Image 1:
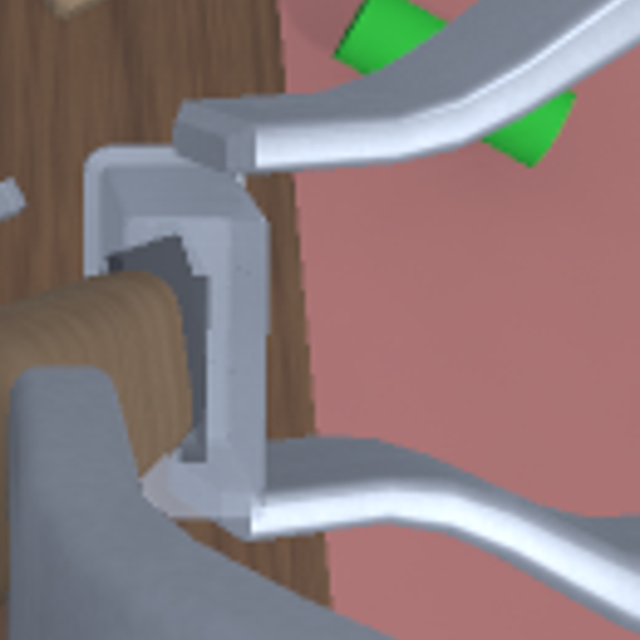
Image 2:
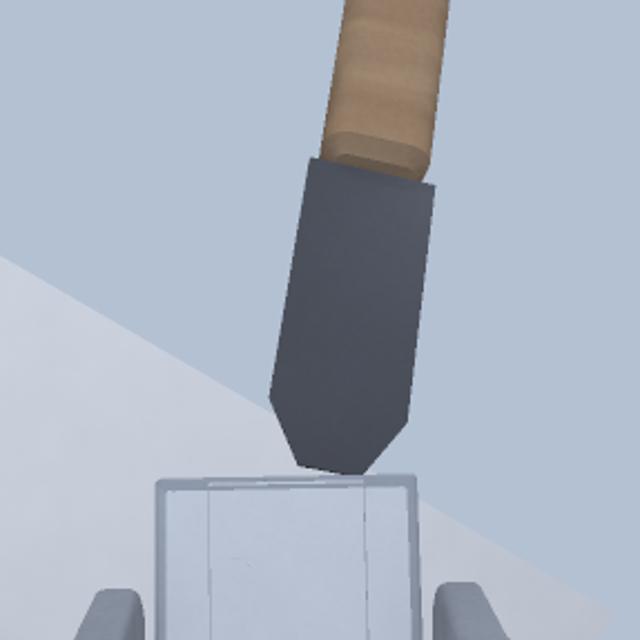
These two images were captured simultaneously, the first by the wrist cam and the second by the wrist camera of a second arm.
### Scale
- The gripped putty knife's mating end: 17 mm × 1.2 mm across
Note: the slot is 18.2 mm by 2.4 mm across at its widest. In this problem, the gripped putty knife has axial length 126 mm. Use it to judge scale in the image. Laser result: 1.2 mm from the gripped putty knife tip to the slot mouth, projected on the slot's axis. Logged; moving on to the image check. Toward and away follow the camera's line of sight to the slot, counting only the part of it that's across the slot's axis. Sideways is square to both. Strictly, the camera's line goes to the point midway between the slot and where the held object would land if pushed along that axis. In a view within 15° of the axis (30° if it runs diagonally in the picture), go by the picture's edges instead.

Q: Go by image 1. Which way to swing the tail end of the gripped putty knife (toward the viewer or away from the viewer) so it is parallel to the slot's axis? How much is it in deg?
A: 15° away

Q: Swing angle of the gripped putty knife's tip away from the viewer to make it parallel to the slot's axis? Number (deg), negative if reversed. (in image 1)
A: -15

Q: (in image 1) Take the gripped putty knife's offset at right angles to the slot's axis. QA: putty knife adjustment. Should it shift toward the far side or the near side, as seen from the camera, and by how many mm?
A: Far side, 4.6 mm

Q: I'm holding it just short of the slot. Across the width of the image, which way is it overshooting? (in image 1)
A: To the right.

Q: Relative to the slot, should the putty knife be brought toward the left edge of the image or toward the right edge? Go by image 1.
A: It should be brought toward the left edge.

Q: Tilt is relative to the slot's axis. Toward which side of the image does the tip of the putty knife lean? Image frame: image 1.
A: Right

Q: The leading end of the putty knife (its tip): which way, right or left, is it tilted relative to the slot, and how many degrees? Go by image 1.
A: Right, 9°

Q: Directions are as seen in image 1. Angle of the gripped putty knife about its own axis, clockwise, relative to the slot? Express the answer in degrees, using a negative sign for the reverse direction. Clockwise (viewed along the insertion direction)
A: -8

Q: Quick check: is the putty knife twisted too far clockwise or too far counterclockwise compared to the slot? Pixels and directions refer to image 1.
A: counterclockwise
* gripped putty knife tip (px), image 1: (197, 320)
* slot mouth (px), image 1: (194, 370)
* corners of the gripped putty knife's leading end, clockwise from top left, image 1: (189, 281), (195, 280), (206, 360), (200, 361)
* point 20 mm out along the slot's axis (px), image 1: (221, 431)
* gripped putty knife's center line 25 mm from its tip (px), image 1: (159, 343)
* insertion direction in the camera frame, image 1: [-0.01, -0.14, 0.99]
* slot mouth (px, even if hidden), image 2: (286, 482)
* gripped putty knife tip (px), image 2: (329, 471)
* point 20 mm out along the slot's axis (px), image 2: (282, 317)
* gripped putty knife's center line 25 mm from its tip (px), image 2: (355, 288)
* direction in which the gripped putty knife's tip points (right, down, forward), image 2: [-0.14, 0.92, -0.38]
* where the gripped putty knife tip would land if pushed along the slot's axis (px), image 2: (329, 481)
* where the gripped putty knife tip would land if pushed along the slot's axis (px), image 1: (196, 317)

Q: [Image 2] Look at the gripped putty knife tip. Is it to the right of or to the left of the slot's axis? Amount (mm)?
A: 5.1 mm right

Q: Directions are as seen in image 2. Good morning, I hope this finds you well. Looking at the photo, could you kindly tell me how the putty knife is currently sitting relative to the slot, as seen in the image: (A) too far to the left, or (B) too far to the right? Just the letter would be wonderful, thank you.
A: B
